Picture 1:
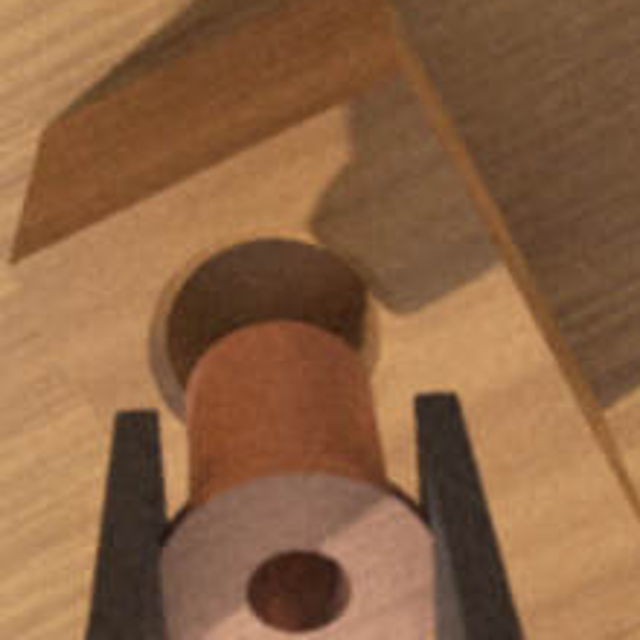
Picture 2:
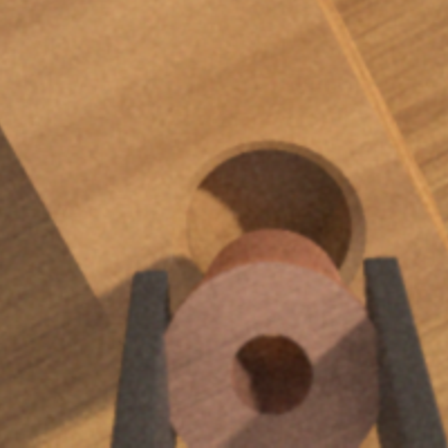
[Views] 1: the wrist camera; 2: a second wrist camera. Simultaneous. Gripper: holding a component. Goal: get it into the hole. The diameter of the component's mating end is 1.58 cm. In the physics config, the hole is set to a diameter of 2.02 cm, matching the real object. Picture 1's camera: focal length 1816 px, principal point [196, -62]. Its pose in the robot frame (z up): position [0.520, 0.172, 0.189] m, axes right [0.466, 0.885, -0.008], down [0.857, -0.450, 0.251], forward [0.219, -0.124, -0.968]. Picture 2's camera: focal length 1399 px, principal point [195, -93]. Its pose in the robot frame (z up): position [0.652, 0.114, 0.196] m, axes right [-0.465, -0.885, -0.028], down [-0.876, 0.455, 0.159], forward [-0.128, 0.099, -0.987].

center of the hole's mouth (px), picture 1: [274, 346]
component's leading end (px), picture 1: [279, 400]
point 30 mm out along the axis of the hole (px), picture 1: [287, 530]
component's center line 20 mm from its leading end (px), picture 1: [296, 565]
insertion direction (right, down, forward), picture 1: [0.01, -0.25, 0.97]
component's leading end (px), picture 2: [272, 300]
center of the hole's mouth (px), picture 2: [268, 233]
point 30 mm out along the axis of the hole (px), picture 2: [275, 352]
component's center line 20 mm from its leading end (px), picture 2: [271, 363]
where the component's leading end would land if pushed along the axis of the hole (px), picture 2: [269, 250]
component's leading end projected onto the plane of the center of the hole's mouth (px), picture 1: [273, 325]
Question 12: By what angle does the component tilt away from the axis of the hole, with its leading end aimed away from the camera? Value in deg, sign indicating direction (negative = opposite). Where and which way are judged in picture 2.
8
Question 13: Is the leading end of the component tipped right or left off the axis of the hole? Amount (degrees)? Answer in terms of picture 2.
right, 1°
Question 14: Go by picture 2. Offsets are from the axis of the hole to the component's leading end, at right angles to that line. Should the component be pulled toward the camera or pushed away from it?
pulled
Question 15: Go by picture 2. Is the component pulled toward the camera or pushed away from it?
pushed
